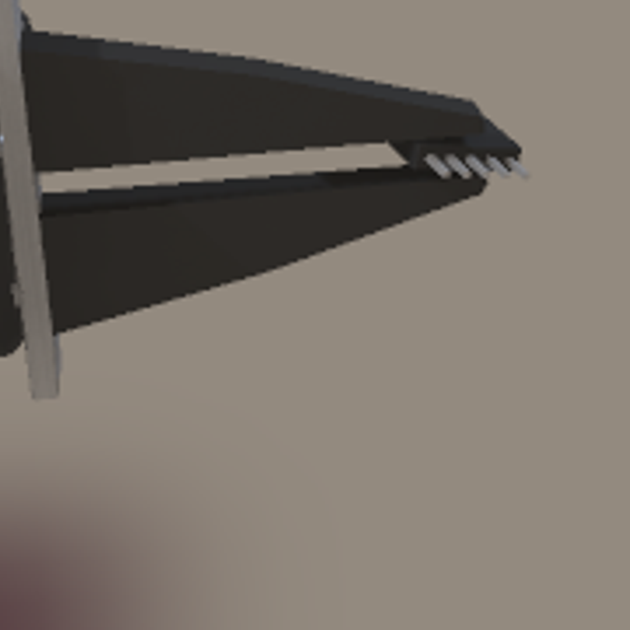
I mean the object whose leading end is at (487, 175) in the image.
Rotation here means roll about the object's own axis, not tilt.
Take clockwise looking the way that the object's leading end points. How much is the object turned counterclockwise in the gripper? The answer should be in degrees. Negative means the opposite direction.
13
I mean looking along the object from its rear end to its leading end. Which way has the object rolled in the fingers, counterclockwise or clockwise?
Counterclockwise
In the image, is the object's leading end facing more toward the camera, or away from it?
Toward
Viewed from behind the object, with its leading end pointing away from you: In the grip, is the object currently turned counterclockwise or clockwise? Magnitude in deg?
Counterclockwise, 13 degrees
